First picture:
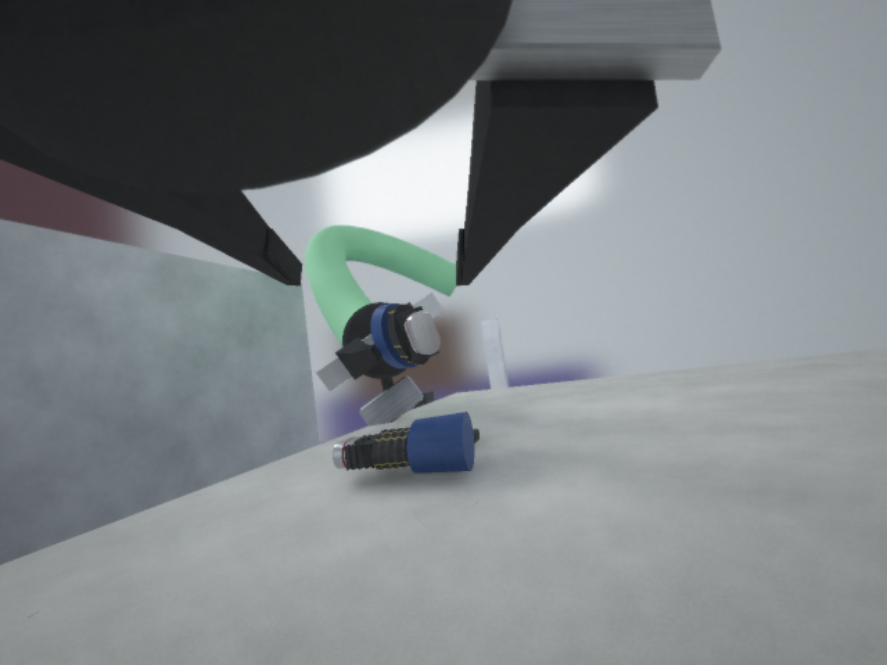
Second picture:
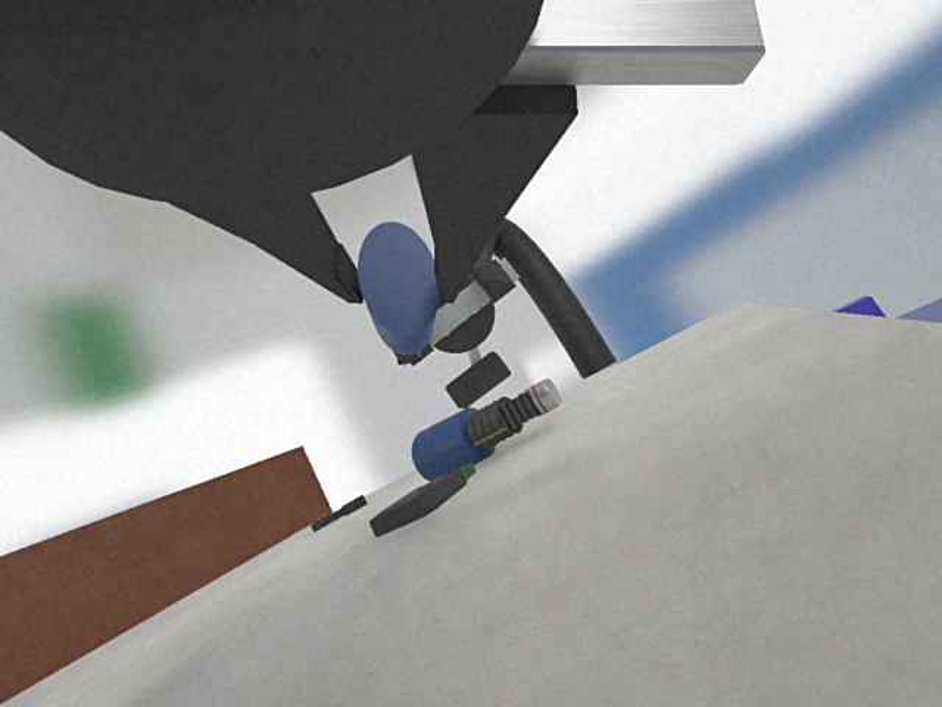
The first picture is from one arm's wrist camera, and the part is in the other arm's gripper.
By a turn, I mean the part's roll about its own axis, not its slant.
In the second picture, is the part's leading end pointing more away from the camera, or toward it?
away

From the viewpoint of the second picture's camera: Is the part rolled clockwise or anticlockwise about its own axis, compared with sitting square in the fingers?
anticlockwise
